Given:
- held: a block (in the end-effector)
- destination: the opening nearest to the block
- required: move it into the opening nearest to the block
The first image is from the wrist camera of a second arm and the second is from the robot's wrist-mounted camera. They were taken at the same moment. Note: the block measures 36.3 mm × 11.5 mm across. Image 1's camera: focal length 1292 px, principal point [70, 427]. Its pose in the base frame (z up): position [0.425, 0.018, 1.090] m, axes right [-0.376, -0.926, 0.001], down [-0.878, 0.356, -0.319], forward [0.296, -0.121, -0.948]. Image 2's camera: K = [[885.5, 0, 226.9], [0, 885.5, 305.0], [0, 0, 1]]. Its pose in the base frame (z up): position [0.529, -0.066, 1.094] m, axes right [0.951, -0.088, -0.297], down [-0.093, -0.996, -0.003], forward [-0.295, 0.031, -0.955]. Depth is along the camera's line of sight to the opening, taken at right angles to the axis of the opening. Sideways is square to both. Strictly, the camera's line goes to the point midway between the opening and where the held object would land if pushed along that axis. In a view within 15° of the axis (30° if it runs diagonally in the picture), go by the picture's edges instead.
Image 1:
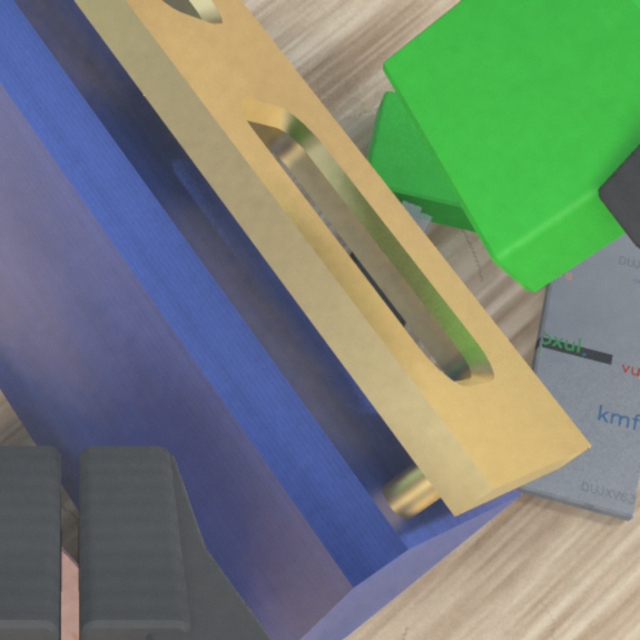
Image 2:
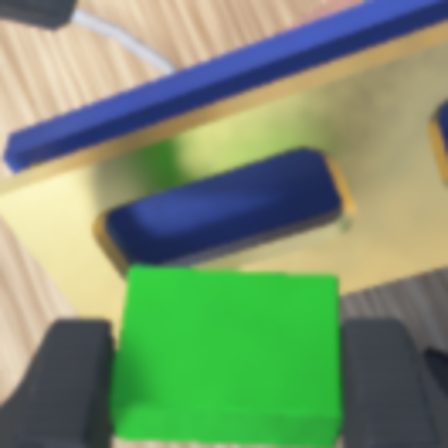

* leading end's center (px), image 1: [452, 175]
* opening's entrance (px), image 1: [367, 237]
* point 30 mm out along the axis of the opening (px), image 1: [559, 69]
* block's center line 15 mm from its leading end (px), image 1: [556, 100]
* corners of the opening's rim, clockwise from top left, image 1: [239, 105], [300, 120], [491, 367], [446, 375]
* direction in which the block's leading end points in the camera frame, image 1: [-0.72, 0.53, 0.46]
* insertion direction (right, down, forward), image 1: [-0.64, 0.59, 0.50]
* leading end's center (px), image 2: [233, 288]
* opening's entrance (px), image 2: [222, 224]
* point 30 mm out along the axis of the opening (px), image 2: [220, 348]
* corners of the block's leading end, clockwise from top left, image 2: [133, 266], [334, 274], [329, 310], [137, 302]
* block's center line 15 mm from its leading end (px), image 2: [229, 358]
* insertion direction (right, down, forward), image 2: [0.01, -0.73, 0.69]
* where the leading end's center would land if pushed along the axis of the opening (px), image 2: [233, 242]
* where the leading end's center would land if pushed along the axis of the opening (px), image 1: [380, 238]
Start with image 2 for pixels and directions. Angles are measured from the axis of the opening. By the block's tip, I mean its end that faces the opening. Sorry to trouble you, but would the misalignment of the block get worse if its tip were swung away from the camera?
No
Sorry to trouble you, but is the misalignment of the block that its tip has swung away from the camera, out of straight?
No
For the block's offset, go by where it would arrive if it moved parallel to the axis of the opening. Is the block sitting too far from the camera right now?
Yes
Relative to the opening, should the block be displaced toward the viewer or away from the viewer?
Toward the viewer
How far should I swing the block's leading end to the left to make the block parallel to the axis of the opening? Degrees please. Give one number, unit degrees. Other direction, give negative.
2
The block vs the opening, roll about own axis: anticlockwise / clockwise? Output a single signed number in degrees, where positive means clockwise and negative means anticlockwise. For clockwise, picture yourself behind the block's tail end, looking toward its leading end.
23
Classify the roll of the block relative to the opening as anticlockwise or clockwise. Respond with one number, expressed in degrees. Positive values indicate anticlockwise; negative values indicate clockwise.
-23
